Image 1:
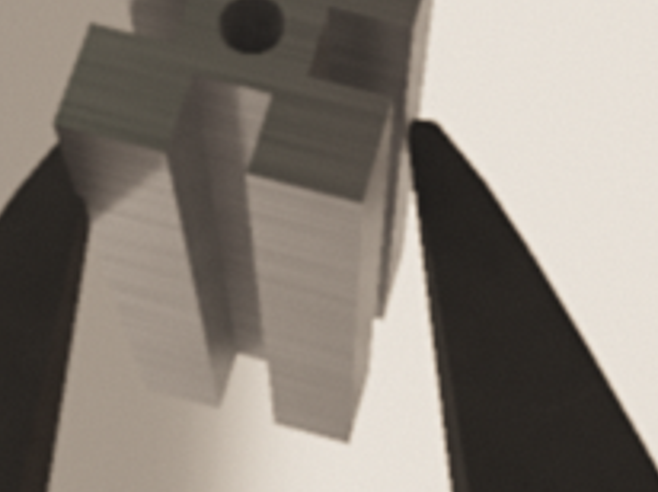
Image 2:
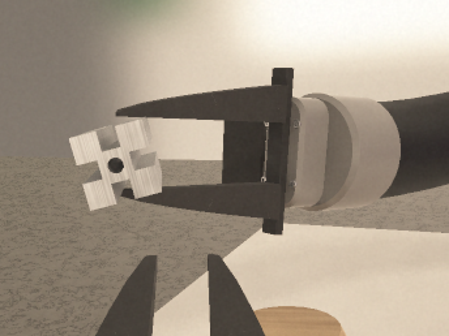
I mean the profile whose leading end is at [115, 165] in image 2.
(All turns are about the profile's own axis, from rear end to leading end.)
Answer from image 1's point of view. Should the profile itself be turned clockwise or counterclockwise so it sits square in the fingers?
counterclockwise
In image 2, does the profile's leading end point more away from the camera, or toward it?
toward
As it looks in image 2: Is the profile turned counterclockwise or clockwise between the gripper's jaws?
counterclockwise
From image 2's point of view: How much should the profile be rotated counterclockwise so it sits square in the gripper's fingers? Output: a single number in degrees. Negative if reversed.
-17
